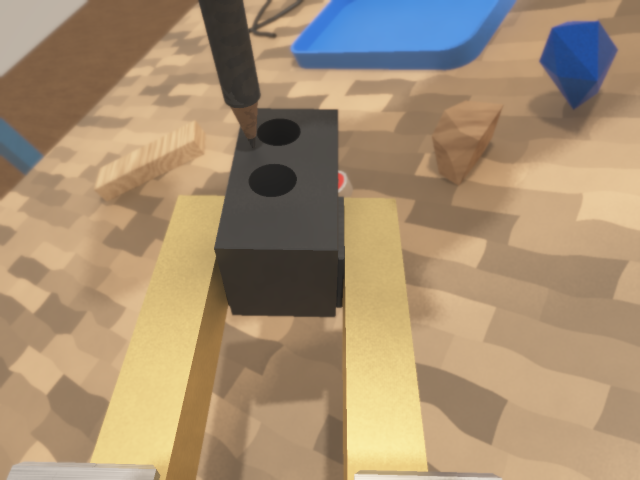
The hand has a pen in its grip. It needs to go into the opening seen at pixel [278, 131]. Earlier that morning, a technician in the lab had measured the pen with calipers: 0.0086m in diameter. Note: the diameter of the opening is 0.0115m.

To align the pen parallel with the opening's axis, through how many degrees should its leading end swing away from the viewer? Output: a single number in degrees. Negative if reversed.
-1

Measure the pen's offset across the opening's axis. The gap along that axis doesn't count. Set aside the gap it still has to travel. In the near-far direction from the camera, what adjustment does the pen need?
Move it farther from the camera.

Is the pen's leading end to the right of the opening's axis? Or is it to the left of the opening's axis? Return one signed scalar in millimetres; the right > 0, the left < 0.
-6.9

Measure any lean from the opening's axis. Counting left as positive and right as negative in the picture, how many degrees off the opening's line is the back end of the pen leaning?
4°

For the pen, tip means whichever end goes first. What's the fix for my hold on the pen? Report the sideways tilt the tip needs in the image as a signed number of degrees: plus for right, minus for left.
-4°
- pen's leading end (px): (253, 147)
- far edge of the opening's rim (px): (276, 118)
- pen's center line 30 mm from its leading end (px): (228, 34)
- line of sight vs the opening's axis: 52 degrees
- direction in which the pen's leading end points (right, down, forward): [0.07, 0.62, 0.78]

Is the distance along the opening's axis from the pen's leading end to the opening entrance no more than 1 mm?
yes
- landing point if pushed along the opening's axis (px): (253, 147)
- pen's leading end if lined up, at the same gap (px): (278, 131)
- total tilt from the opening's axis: 4 degrees
